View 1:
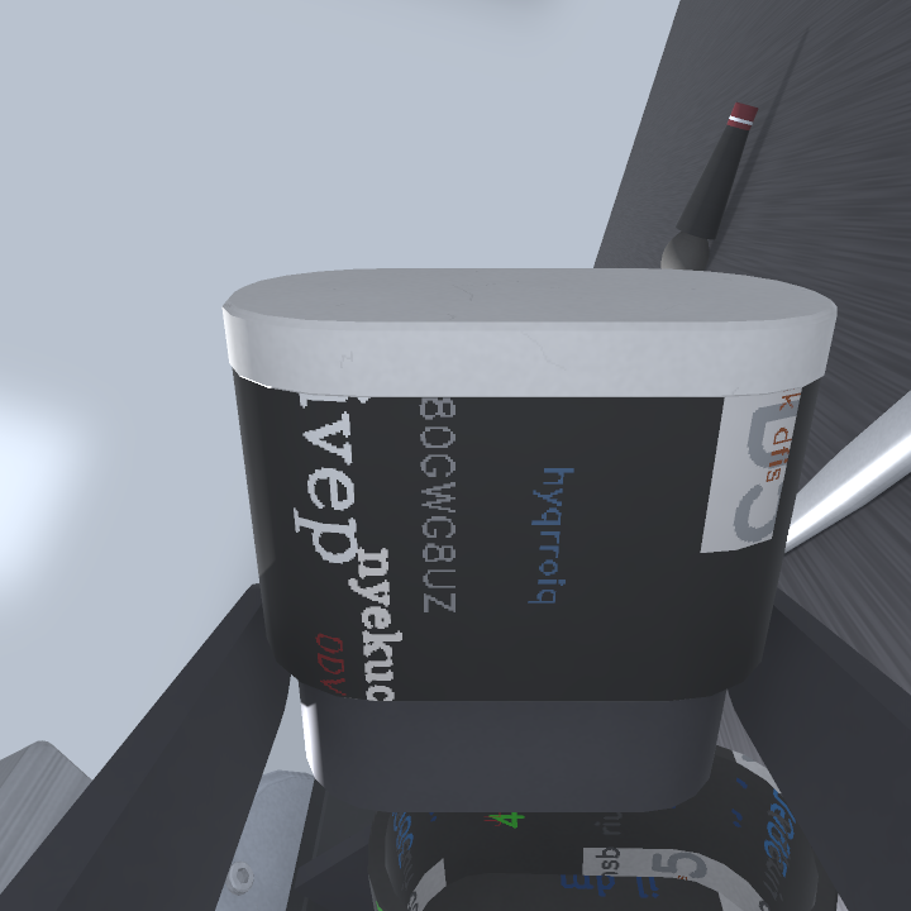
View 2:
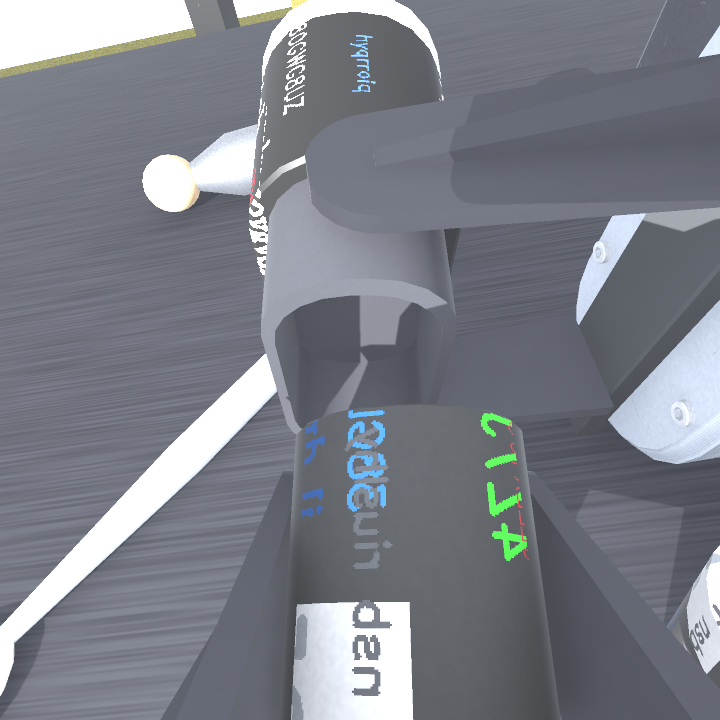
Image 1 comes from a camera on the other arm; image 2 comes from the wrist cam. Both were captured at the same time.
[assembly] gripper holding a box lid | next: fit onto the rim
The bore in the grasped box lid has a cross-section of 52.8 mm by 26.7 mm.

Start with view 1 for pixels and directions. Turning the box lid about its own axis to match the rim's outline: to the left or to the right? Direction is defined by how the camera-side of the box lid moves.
Right

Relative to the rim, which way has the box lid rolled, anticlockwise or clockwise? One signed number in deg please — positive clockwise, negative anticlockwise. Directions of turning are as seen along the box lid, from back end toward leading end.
-4

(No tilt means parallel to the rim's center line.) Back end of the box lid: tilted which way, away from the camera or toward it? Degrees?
Away from the camera, 2°

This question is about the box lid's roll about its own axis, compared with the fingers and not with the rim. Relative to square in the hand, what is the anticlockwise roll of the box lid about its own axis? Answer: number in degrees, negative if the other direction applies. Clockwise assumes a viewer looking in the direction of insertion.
4

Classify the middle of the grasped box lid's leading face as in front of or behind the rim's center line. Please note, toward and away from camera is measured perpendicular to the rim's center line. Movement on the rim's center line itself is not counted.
In front

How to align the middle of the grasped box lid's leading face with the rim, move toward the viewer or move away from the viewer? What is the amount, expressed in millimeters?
5.4 mm away

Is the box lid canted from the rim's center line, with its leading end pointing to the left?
Yes

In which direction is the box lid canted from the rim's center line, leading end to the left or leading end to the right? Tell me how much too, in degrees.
3° left

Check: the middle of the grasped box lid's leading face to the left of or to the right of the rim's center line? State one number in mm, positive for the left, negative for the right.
-11.6

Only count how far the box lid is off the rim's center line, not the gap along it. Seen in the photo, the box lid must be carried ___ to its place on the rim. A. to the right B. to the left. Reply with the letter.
B
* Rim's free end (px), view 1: (507, 727)
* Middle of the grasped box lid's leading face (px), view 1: (591, 832)
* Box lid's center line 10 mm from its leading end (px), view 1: (590, 884)
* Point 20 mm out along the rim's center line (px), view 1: (503, 835)
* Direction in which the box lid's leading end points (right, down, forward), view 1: [-0.06, -0.91, -0.41]
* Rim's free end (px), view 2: (359, 384)
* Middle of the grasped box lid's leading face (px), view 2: (407, 469)
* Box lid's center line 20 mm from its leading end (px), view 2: (411, 603)
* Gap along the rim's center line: 10.2 mm
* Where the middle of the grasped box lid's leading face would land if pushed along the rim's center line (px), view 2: (402, 411)
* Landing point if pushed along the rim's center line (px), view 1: (597, 772)
